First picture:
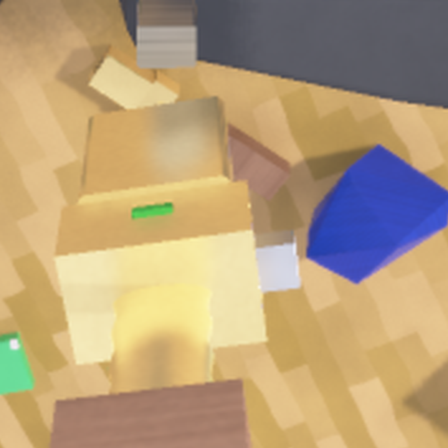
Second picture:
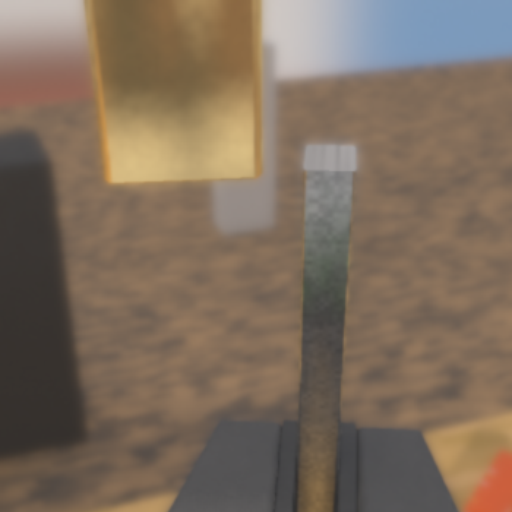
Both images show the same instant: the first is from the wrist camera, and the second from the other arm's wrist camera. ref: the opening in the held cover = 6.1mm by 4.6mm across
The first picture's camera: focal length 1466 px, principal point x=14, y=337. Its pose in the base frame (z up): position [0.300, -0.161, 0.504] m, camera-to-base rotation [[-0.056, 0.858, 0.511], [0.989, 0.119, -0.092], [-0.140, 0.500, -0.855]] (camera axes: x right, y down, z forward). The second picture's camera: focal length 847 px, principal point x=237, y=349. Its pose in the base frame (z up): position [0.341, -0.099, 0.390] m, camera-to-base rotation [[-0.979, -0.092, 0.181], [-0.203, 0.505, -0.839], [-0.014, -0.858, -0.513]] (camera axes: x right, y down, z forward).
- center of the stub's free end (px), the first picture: x=166, y=47
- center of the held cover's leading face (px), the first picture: x=162, y=159
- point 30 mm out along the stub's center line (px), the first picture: x=165, y=174
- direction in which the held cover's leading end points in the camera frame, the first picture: [0.09, -0.50, 0.86]
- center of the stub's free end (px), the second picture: x=330, y=157
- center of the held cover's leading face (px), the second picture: x=184, y=151
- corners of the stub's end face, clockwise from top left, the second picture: x=305, y=143, x=356, y=144, x=357, y=171, x=302, y=170
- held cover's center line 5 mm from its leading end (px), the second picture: x=180, y=88
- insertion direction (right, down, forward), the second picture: [0.02, 0.83, 0.55]
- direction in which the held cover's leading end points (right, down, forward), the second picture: [0.02, 0.83, 0.55]
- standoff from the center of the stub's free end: 0.2 mm
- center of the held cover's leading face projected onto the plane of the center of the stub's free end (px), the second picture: x=184, y=153
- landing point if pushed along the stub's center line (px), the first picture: x=162, y=159
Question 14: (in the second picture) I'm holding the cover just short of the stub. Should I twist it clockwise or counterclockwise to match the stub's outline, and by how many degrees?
Clockwise, 9 degrees.
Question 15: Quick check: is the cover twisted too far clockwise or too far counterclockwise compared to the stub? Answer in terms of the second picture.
counterclockwise
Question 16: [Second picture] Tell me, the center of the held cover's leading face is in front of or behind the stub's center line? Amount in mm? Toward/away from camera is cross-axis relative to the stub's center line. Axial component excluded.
1.3 mm behind
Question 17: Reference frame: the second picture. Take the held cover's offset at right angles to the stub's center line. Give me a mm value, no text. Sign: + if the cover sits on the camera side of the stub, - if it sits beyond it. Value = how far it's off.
-1.3
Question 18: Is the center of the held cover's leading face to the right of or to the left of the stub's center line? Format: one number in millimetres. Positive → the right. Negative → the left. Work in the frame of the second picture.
-11.5
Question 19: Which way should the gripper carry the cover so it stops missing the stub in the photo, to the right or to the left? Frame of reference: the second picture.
It should carry it to the right.
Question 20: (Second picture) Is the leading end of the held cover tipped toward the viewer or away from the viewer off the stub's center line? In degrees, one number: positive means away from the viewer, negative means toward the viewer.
0
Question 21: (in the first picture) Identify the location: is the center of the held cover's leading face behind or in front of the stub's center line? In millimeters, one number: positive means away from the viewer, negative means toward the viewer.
11.6
